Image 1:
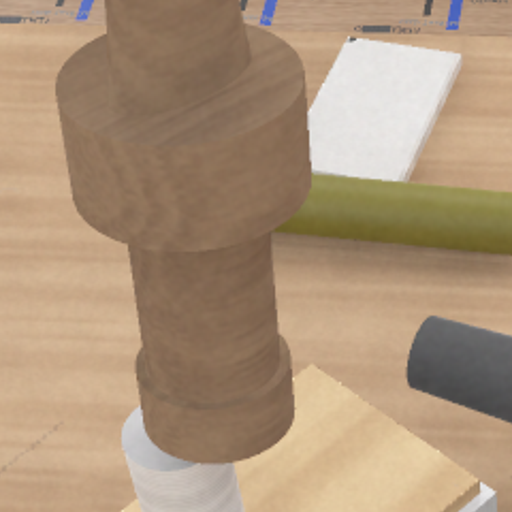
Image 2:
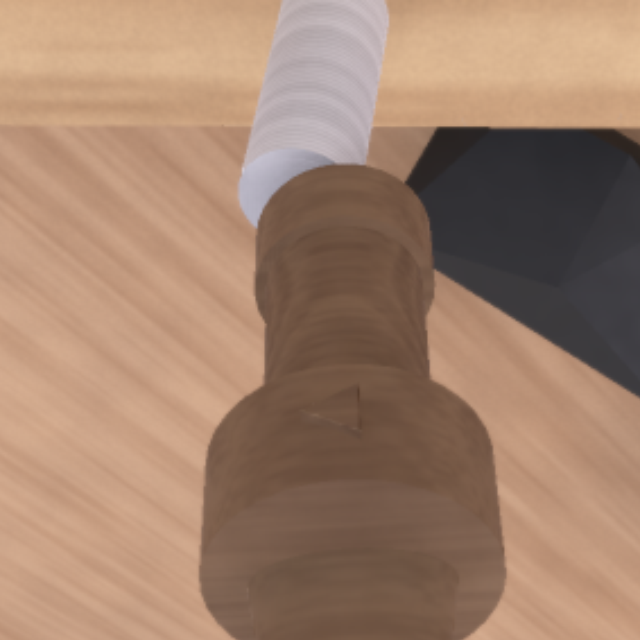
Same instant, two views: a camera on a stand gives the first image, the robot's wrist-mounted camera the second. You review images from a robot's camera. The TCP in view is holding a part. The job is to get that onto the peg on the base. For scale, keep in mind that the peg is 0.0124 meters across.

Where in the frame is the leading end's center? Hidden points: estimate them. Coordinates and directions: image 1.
[219, 416]
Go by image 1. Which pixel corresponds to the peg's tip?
[172, 431]
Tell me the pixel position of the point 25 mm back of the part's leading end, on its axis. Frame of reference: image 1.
[199, 242]
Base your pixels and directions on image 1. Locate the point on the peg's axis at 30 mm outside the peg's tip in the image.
[125, 248]
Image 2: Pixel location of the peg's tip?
[297, 199]
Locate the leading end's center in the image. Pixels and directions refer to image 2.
[343, 237]
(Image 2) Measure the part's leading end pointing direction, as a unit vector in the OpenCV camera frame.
[0.00, -0.81, 0.58]
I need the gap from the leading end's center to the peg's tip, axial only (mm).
1.5
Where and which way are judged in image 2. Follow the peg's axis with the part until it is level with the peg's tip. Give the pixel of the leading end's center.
[344, 227]
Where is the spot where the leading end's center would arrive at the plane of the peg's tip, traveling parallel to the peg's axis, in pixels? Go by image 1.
[221, 424]
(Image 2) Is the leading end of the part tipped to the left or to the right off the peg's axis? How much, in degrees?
7° left
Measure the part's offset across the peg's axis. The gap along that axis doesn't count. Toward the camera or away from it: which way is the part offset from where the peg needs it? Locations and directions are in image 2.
Away
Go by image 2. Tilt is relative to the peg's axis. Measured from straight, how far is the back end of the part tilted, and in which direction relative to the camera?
5°, toward the camera
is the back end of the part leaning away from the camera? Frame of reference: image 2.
no
